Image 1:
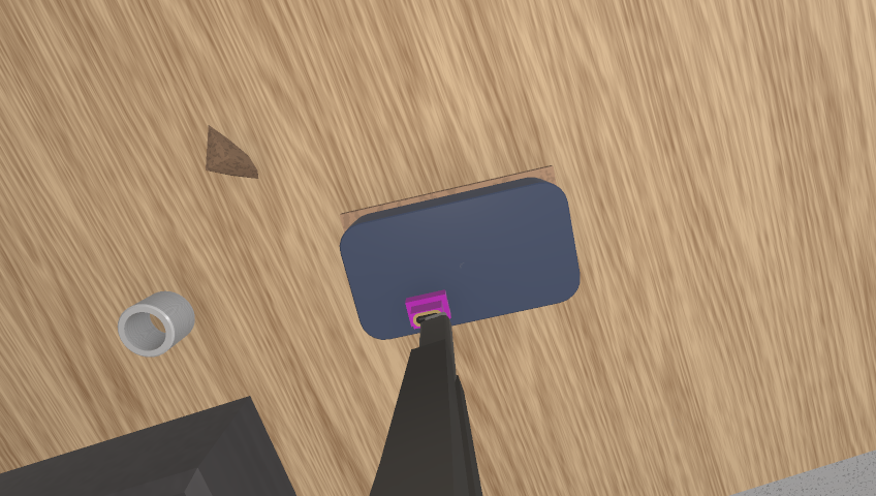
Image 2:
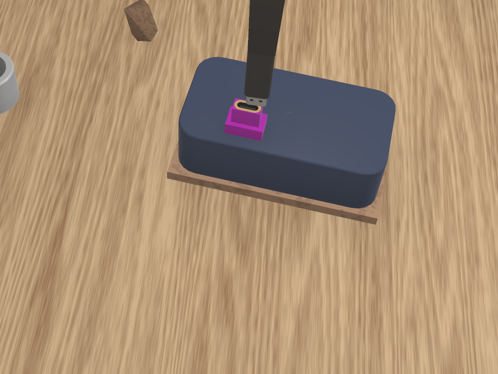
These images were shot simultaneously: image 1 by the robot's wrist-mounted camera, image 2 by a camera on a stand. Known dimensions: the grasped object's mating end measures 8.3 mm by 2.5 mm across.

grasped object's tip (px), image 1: [435, 317]
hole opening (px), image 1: [427, 318]
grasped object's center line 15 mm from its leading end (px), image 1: [436, 335]
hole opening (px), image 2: [247, 106]
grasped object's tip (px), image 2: [255, 103]
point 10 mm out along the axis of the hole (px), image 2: [249, 89]
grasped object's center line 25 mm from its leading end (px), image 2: [260, 62]
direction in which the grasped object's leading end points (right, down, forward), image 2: [-0.06, 0.56, 0.83]
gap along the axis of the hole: 2.1 mm
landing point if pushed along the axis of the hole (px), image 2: [255, 107]
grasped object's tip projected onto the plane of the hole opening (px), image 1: [435, 315]
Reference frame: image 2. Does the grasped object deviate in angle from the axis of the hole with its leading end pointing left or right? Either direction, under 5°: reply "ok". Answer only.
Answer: ok
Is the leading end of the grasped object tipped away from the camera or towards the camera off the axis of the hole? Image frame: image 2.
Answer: away
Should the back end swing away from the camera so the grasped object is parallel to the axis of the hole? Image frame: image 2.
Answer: yes
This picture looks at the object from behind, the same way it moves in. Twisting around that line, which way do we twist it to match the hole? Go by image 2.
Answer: Clockwise.
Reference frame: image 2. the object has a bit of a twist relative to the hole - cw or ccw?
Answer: ccw
